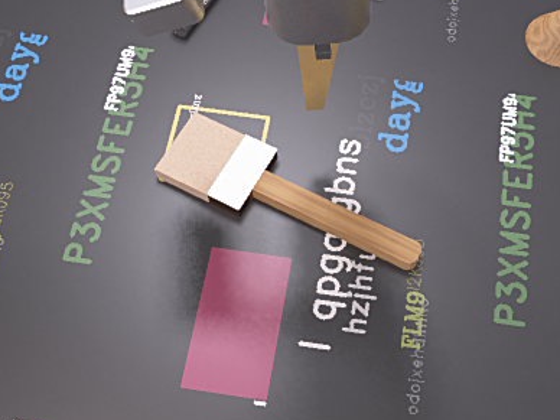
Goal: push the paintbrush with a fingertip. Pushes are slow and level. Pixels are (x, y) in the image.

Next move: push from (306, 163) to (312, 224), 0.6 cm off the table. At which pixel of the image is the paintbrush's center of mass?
(262, 185)

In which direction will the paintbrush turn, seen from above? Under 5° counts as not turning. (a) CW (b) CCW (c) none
a
